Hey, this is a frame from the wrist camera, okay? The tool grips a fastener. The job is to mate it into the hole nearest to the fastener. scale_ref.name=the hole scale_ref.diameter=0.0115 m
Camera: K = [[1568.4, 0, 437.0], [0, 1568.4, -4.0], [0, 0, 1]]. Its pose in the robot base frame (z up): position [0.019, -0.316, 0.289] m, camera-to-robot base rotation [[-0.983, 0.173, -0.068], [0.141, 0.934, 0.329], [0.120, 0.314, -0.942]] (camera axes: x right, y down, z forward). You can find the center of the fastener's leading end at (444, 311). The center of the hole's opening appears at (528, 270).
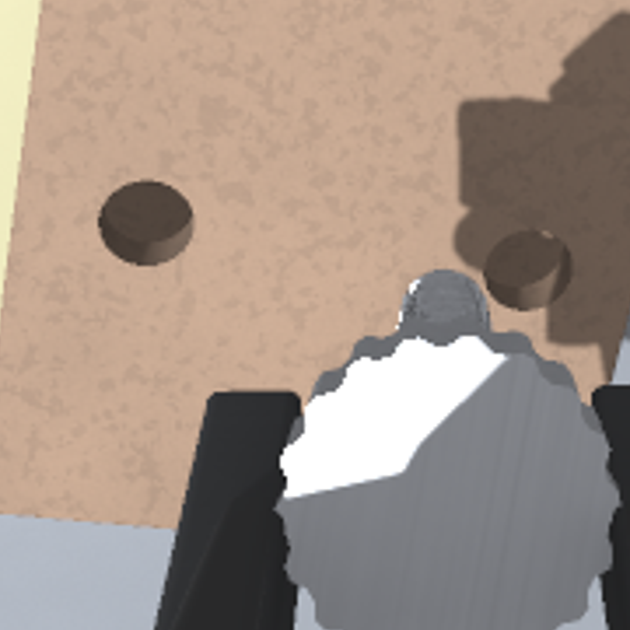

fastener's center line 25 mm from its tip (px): (445, 364)
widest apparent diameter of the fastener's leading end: 85 px
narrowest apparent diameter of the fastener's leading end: 85 px
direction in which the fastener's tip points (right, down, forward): [0.00, 0.00, 1.00]
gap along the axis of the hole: 2.0 cm
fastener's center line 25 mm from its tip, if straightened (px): (476, 440)
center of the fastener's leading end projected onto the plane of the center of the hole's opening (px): (424, 231)
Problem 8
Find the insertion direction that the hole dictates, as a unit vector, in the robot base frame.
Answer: [0.00, 0.00, -1.00]
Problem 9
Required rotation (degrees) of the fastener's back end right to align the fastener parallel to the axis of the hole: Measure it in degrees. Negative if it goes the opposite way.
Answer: +1
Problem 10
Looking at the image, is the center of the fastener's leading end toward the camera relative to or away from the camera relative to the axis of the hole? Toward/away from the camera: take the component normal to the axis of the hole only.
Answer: toward
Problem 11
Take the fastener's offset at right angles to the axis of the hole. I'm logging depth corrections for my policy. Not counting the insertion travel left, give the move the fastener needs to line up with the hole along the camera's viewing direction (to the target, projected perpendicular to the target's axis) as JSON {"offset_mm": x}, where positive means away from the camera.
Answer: {"offset_mm": 10}
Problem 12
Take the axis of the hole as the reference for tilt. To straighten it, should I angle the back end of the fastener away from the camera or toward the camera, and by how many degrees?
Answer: Away from the camera, 19 degrees
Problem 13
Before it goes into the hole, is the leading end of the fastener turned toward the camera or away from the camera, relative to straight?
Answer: away
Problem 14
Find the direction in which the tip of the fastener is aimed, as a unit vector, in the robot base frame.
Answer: [-0.07, 0.33, -0.94]
